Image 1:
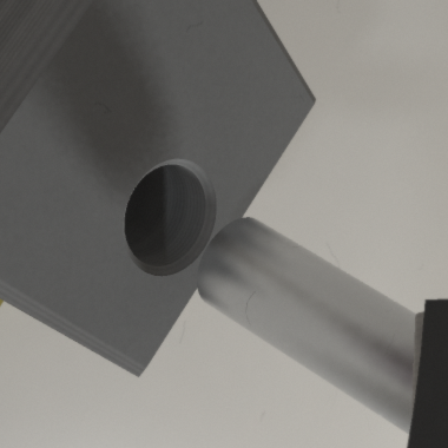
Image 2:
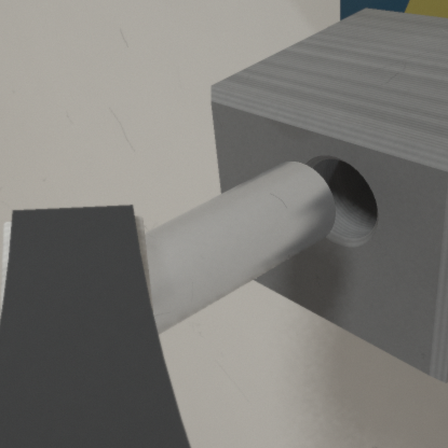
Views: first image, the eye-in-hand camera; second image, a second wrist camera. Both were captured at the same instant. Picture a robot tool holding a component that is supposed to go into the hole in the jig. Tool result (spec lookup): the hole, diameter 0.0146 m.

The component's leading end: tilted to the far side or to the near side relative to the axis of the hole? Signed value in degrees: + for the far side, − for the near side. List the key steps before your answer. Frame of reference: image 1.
Leading end at (233, 262)
20 mm back along its center line: (343, 330)
If it were straight, that would be at (345, 314)
The difference has a component of 5.5 px to the far side
At about 3.9 px/mm, that's 5.5 / 3.9 = 1.4 mm
Its tail end leans asin(1.4 / 20) = 4° that way, so its leading end points to the near side
Answer: -4
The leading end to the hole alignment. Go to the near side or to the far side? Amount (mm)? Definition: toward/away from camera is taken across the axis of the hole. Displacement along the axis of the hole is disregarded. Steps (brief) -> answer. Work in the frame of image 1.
Image 1: leading end at (233, 262), hole at (172, 219)
Image 2: leading end at (298, 202), hole at (336, 202)
Let g be the gap along the axis, d the offset away from image 1's camera, and s the offset downward in image 1
s ≈ 2.0 mm
In image 1 it looks 9.6 mm out along the axis: 0.72 g + 0.69 d - 0.01 s = 9.6
In image 2 it looks 4.7 mm out along the axis: 0.78 g - 0.29 d - 0.55 s = 4.7
Solving: g = 9.1 mm, d = 4.5 mm
Answer: near side, 4.5 mm
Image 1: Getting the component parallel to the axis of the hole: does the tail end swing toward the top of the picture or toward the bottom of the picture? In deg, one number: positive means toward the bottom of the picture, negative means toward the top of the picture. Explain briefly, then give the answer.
Leading end at (233, 262)
20 mm back along its center line: (343, 330)
If it were straight, that would be at (345, 314)
The difference has a component of 15.9 px toward the bottom of the picture
At about 7.53 px/mm, that's 15.9 / 7.53 = 2.1 mm
Its tail end leans asin(2.1 / 20) = 6° that way, so its leading end points toward the top of the picture
Answer: -6
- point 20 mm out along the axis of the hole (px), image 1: (280, 268)
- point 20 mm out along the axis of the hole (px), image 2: (244, 255)
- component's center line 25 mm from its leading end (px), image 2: (182, 266)
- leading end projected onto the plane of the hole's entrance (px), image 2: (340, 178)
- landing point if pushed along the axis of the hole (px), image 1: (187, 241)
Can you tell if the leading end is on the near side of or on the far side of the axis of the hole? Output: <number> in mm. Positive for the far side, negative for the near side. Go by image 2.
-3.8
